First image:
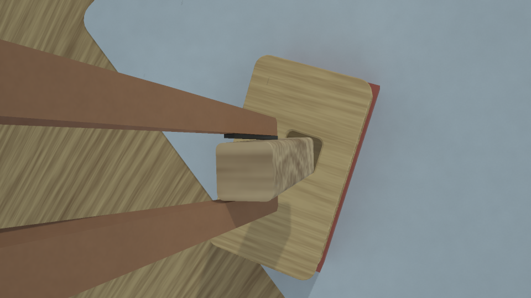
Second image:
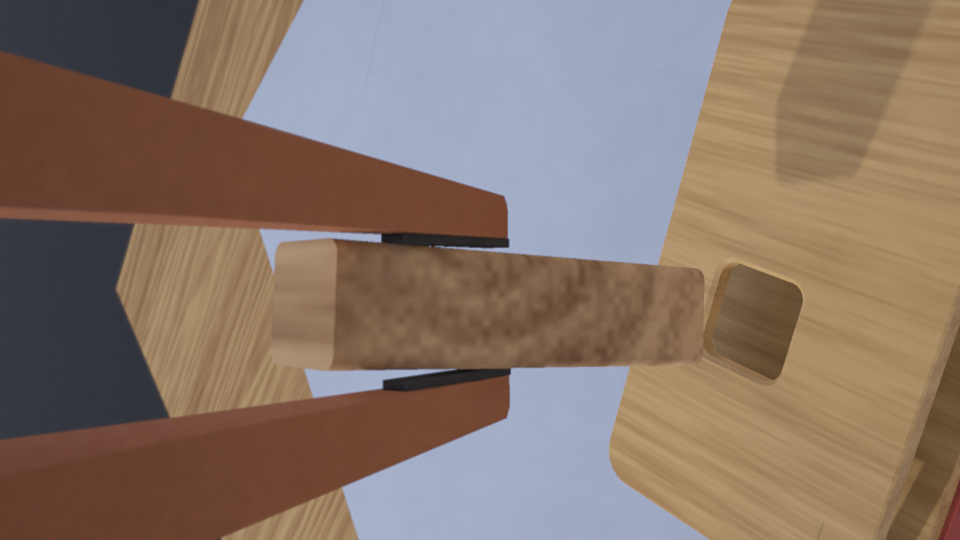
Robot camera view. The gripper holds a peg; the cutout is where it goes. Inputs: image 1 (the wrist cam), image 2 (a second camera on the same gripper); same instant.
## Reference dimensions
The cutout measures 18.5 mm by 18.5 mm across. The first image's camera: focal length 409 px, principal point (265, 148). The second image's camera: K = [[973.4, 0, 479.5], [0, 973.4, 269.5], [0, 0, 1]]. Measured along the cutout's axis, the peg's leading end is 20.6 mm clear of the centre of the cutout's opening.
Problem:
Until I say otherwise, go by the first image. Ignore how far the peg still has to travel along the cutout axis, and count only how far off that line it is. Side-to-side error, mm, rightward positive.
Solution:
2 mm
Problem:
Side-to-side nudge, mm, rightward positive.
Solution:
-2 mm
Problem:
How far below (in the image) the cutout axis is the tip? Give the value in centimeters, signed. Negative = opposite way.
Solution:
0.0
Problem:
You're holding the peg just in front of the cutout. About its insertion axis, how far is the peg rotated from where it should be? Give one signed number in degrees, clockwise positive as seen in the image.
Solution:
-18°
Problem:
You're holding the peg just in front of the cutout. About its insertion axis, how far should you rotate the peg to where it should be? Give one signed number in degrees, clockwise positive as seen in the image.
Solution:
+18°
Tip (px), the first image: (295, 156)
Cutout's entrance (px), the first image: (299, 152)
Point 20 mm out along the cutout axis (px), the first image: (291, 155)
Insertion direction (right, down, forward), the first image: [0.27, -0.05, 0.96]
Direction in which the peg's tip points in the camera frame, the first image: [0.27, -0.05, 0.96]
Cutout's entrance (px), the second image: (747, 320)
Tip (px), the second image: (665, 315)
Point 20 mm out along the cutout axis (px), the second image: (676, 318)
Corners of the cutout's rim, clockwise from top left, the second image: (722, 257), (804, 288), (774, 387), (696, 349)
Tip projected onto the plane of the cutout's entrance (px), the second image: (739, 318)
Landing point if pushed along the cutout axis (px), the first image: (303, 153)
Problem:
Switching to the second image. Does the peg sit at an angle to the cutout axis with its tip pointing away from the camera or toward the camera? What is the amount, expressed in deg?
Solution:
0°
